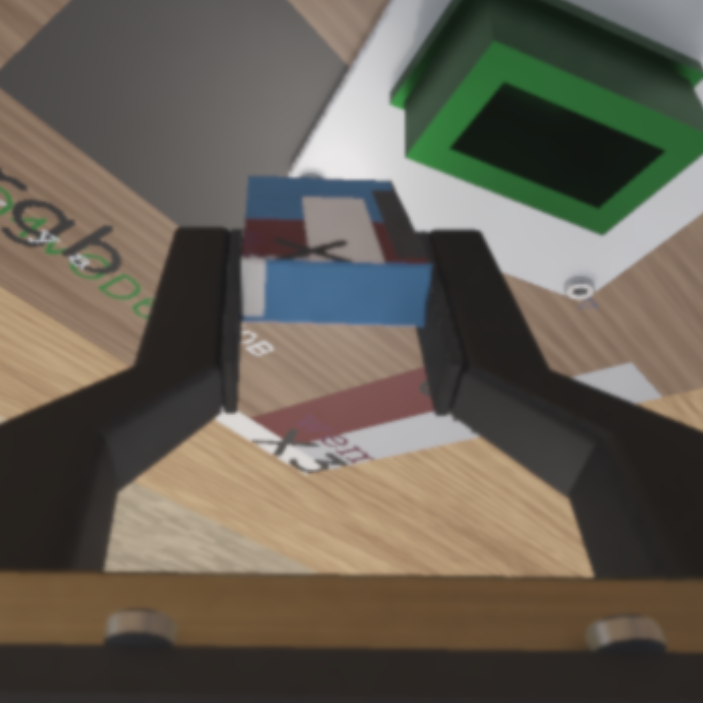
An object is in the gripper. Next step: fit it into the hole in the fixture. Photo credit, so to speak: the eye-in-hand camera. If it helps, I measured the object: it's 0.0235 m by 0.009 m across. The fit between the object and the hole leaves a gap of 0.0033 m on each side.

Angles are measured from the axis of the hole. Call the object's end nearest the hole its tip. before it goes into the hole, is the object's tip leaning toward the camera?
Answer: no

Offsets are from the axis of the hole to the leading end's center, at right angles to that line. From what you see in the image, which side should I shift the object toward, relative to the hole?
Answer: The right

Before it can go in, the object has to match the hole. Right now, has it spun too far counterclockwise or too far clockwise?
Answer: counterclockwise

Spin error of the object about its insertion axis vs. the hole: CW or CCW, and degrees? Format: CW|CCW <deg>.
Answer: CCW 21

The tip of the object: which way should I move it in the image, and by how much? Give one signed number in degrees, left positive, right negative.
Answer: -12°

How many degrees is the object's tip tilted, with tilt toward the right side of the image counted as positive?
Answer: -12°
